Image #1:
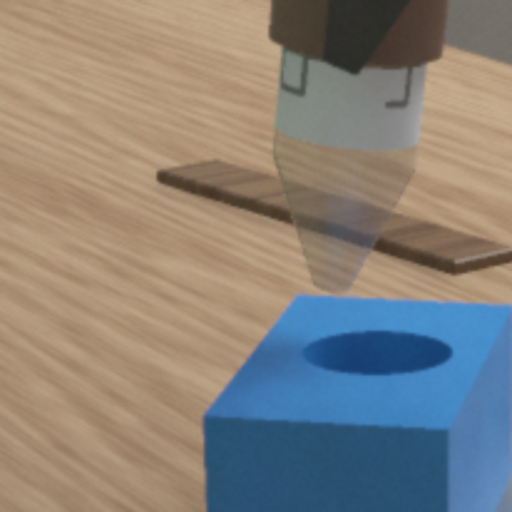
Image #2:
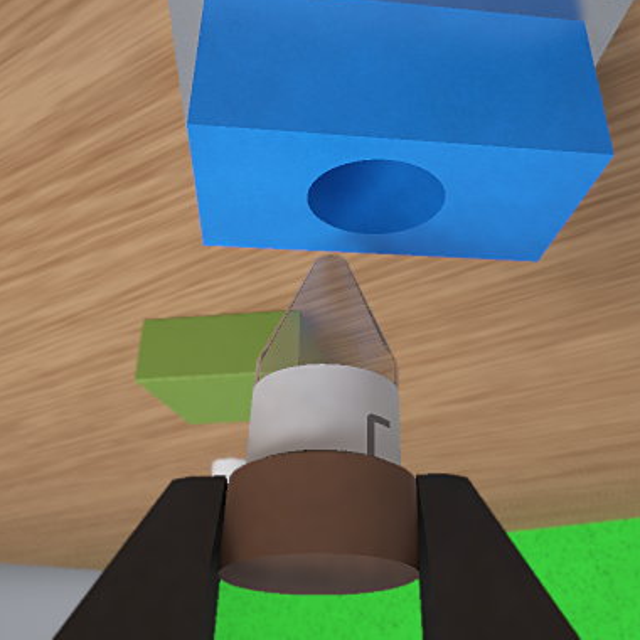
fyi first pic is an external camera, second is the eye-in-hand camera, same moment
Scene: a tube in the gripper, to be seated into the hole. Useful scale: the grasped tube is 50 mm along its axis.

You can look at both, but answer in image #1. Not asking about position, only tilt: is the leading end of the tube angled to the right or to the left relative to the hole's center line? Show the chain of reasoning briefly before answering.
Leading end at (331, 287)
30 mm back along its center line: (350, 97)
If it were straight, that would be at (328, 96)
The difference has a component of 22.0 px to the right
At about 6.52 px/mm, that's 22.0 / 6.52 = 3.4 mm
Its rear end leans asin(3.4 / 30) = 7° that way, so its leading end points to the left
Answer: left
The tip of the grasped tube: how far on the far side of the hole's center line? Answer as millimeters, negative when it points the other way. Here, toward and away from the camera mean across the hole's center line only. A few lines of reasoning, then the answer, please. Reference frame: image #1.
Image #1: leading end at (331, 287), hole at (377, 352)
Image #2: leading end at (331, 263), hole at (376, 199)
Let g be the gap along the axis, d the offset away from image #1's camera, and s the offset to the right in image #1
s ≈ -7.1 mm
In image #1 it looks 10.2 mm out along the axis: 0.96 g + 0.29 d = 10.2
In image #2 it looks -8.1 mm across the axis (right is positive): -1.0 d - 0.05 s = -8.1
Solving: g = 8.1 mm, d = 8.5 mm
Answer: +8.5
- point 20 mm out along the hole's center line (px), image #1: (376, 226)
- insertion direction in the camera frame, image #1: [-0.01, 0.91, 0.41]
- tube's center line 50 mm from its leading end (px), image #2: (319, 575)
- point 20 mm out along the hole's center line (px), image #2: (378, 307)
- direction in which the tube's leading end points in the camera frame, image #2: [-0.01, -0.81, 0.59]
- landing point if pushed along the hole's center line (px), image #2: (332, 223)
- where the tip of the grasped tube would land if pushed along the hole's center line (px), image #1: (332, 337)
